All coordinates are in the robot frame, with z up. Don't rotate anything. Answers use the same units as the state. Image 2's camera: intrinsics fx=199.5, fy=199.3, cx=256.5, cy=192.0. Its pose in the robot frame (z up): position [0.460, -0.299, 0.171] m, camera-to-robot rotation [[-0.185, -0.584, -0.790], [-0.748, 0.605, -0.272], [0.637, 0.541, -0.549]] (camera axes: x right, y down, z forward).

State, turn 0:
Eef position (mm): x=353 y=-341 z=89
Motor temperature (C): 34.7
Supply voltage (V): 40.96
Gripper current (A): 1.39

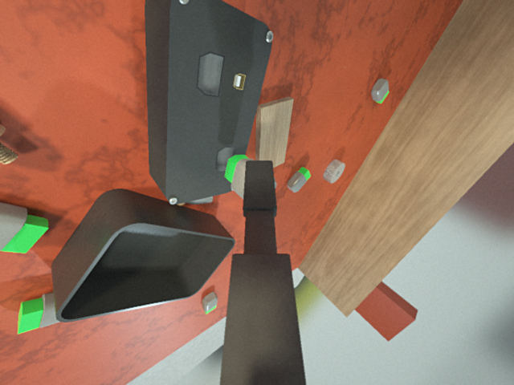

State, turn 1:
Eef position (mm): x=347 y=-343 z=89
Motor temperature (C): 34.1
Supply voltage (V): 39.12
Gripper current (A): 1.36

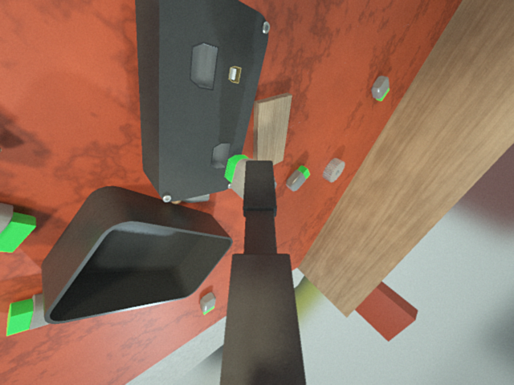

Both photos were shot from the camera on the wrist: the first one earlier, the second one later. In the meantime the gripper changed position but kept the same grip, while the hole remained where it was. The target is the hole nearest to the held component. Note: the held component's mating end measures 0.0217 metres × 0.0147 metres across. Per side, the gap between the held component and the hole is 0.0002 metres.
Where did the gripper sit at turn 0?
x=353 y=-341 z=89
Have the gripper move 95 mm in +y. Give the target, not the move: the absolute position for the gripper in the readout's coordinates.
x=347 y=-248 z=89
